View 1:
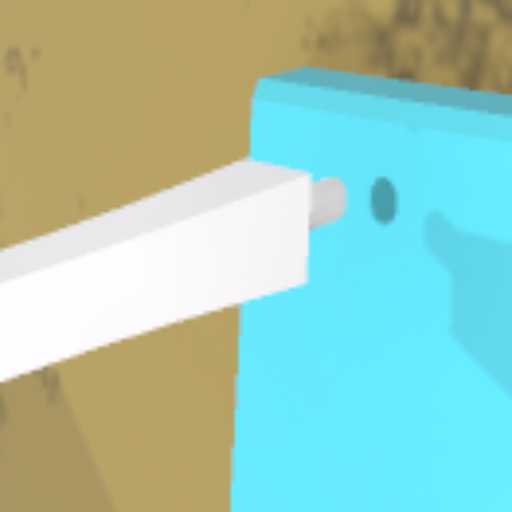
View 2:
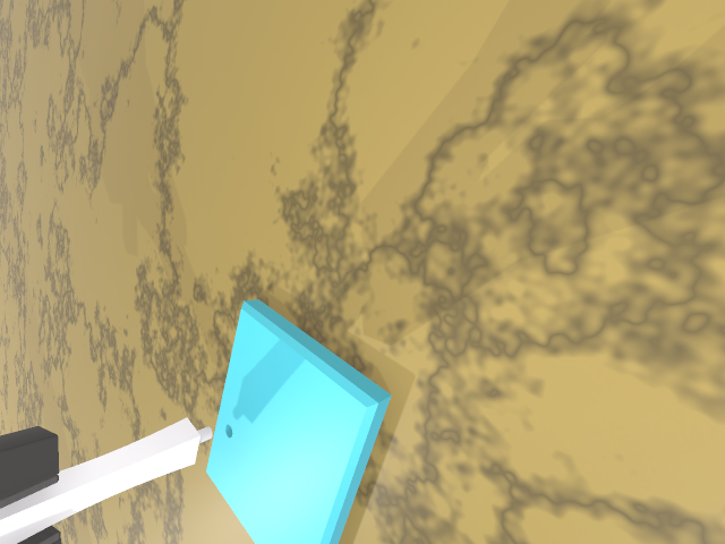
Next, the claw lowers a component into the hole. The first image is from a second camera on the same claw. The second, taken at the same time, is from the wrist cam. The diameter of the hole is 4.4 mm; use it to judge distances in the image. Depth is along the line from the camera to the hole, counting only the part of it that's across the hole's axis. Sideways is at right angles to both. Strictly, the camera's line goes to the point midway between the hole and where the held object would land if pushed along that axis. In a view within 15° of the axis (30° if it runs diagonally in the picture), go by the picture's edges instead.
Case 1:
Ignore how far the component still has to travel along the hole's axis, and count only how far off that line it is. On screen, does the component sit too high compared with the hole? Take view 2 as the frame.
Yes

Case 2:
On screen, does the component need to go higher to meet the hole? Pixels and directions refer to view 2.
No

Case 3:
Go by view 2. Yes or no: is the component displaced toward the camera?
No

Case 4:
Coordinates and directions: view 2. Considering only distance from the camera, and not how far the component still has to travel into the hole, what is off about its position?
It is too far from the camera
